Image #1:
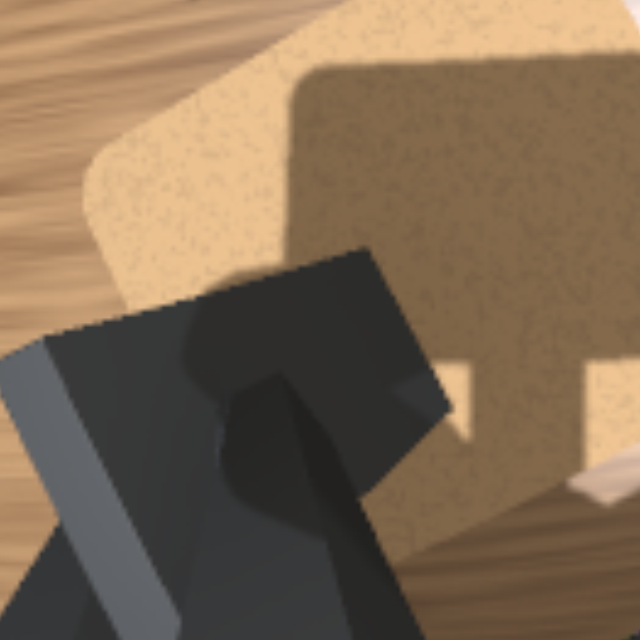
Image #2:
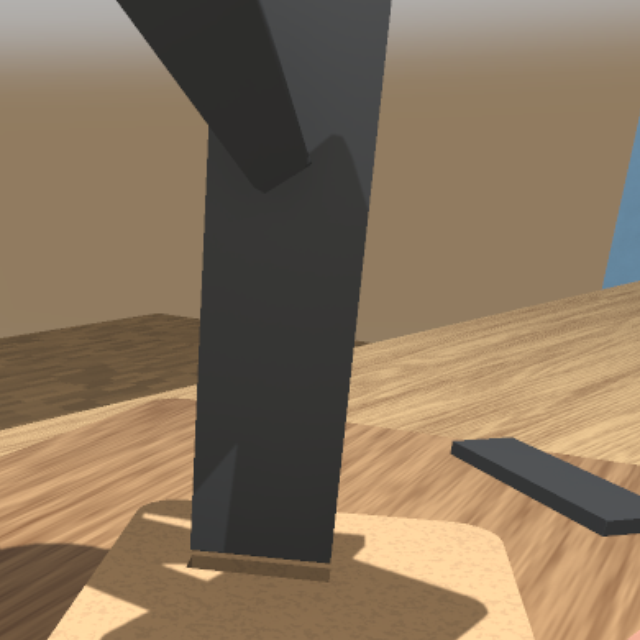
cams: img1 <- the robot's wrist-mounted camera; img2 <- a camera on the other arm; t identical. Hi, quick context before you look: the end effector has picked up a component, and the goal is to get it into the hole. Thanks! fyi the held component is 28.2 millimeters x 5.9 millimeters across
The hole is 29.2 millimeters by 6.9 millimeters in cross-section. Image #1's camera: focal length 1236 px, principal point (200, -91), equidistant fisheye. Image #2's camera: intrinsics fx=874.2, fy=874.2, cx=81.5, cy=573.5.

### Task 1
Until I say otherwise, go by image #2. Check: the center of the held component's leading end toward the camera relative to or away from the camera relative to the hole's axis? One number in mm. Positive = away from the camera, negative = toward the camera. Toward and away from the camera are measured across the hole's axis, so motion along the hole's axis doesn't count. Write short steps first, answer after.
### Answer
Image #2: leading end at (260, 552), hole at (257, 568)
Image #1: leading end at (393, 336), hole at (392, 338)
Let g be the gap along the axis, d the offset away from image #2's camera, and s the offset to the right in image #2
s ≈ 0.3 mm
In image #2 it looks 3.3 mm out along the axis: 0.91 g + 0.41 d = 3.3
In image #1 it looks -0.4 mm out along the axis: 0.24 g + 0.97 d = -0.4
Solving: g = 4.3 mm, d = -1.5 mm
Answer: -1.5
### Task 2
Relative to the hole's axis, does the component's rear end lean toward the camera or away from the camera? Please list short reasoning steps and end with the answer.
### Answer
Leading end at (260, 552)
50 mm back along its center line: (279, 298)
If it were straight, that would be at (278, 300)
The difference has a component of 1.9 px away from the camera
At about 0.74 px/mm, that's 1.9 / 0.74 = 2.6 mm
Its rear end leans asin(2.6 / 50) = 3° that way, so its leading end points toward the camera
Answer: Away
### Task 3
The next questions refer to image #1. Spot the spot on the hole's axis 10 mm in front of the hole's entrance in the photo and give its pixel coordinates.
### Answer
(378, 347)
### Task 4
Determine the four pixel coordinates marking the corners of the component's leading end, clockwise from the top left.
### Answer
(334, 264), (367, 246), (452, 408), (418, 424)
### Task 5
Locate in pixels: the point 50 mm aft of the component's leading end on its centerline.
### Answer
(286, 399)
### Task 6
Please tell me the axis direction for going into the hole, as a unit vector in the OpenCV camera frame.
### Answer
[0.35, 0.20, 0.92]
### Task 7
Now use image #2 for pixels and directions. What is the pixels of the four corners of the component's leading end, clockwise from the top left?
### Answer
(195, 540), (331, 554), (330, 564), (190, 550)
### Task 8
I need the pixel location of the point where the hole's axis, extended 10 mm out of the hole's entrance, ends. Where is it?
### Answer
(261, 523)
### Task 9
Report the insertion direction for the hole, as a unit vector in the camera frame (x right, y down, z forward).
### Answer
[0.02, 0.91, 0.42]
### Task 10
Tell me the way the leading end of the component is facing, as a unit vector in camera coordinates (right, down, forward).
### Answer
[0.01, 0.93, 0.37]
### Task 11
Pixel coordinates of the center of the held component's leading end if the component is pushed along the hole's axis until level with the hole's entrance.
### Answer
(258, 571)
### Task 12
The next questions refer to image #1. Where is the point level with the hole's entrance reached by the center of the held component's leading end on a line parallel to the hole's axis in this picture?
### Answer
(398, 332)
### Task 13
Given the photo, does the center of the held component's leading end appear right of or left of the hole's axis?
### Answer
Right
